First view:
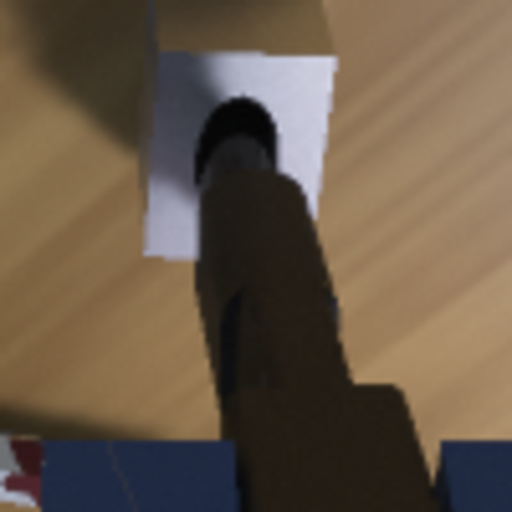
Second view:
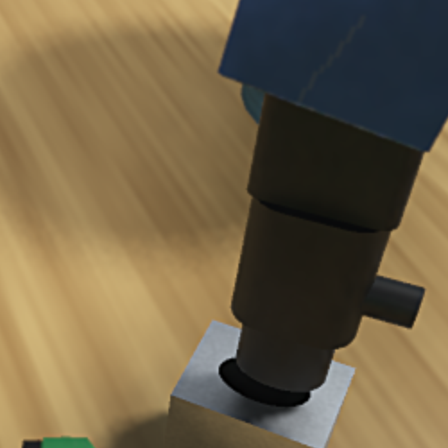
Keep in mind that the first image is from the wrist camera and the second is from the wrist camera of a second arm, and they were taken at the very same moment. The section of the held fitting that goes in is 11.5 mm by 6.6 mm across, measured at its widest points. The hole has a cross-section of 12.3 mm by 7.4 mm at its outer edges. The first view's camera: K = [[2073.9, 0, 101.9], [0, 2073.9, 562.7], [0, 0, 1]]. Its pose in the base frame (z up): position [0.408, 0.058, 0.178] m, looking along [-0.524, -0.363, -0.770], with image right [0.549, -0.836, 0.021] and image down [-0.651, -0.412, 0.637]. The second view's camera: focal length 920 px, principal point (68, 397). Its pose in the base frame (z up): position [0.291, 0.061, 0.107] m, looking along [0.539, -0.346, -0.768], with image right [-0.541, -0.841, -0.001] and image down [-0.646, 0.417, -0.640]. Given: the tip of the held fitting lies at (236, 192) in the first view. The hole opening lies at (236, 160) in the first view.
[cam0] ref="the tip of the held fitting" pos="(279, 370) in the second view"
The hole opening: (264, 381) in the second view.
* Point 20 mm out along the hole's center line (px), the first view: (254, 283)
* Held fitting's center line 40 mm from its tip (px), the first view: (305, 470)
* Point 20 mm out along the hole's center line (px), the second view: (293, 264)
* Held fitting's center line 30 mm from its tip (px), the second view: (333, 165)
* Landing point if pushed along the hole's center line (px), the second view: (275, 385)
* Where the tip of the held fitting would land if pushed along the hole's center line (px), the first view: (234, 175)
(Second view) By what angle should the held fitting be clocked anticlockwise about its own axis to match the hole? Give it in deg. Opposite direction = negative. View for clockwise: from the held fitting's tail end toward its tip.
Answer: -3
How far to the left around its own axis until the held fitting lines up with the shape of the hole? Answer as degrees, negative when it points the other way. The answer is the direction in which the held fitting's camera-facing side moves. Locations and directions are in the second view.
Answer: 3
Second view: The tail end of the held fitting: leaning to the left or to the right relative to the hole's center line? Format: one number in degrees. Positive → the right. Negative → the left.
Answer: 0
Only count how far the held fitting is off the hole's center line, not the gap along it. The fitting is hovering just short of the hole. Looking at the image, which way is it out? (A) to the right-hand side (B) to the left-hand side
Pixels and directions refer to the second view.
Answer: A
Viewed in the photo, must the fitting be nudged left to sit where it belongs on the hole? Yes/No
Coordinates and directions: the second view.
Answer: Yes
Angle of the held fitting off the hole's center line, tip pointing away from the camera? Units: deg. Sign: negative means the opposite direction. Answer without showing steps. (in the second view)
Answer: -3
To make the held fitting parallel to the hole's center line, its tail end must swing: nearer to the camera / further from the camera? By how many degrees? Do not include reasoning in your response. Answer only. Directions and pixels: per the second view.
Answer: Nearer, 3 degrees
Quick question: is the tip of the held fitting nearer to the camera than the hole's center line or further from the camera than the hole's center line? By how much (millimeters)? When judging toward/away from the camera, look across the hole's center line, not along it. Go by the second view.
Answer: 0 mm
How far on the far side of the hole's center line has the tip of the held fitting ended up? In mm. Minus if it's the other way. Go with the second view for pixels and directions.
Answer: 0
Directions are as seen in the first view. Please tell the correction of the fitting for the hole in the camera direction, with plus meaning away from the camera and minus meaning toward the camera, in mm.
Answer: -1 mm
